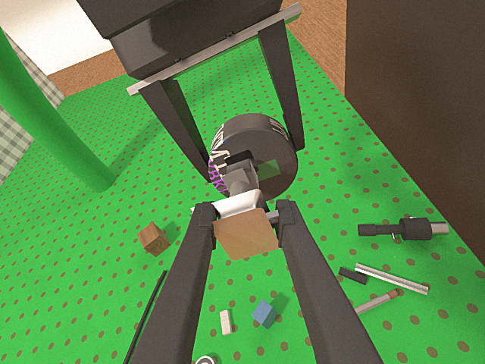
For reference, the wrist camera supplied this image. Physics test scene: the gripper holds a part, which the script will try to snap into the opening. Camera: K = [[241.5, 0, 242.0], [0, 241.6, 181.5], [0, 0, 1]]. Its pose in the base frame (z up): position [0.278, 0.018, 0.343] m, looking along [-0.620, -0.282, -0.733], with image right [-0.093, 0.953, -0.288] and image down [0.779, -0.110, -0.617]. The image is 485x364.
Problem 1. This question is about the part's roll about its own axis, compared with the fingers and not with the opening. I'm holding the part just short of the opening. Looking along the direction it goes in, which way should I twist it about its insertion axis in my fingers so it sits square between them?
Clockwise

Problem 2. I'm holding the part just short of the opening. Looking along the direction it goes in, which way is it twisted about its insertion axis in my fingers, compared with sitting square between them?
Counterclockwise

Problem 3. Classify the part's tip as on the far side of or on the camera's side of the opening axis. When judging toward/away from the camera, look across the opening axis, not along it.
far side

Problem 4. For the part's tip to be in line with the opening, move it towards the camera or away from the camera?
towards

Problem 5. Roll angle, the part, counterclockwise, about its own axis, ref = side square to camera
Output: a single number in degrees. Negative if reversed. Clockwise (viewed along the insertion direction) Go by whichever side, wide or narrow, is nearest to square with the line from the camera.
19

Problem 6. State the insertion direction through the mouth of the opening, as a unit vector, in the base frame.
[-0.96, -0.19, -0.22]

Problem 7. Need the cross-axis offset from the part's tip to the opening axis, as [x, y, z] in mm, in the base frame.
[-0.5, 0.4, 1.9]
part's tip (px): (242, 171)
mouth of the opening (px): (241, 165)
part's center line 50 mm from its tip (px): (245, 228)
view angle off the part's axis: 34°
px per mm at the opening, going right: 1.5
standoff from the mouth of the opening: 4.8 mm
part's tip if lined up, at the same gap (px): (242, 168)
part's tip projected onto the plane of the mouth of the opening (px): (242, 167)
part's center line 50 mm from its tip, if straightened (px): (245, 228)
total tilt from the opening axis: 0°
